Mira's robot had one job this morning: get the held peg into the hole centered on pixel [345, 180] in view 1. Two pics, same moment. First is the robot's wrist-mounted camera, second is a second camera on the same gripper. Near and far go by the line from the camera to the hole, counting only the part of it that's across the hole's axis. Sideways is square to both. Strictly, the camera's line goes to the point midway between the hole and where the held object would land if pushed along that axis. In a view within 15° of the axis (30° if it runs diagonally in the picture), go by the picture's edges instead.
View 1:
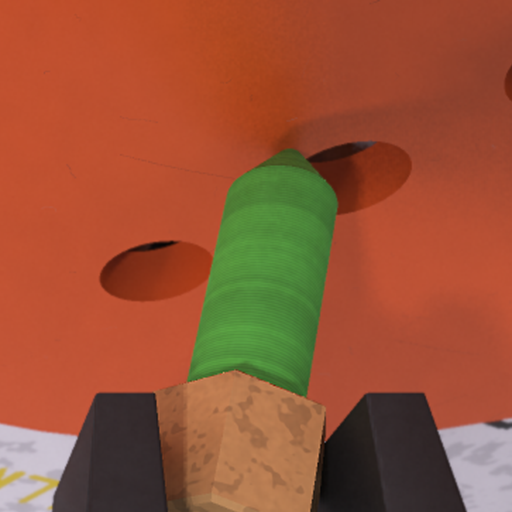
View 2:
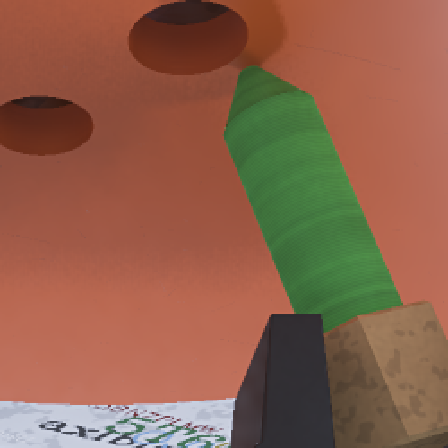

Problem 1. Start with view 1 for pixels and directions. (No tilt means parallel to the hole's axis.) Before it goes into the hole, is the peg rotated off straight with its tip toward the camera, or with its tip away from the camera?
It's rotated with its tip away from the camera.

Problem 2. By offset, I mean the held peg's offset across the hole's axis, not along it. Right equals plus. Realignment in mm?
4.9 mm

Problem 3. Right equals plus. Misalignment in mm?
-4.9 mm

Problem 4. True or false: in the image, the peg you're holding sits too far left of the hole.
True

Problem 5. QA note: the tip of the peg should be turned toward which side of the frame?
Left

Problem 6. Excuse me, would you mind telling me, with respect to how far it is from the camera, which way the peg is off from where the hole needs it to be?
Too near the camera

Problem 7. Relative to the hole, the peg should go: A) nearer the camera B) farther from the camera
B
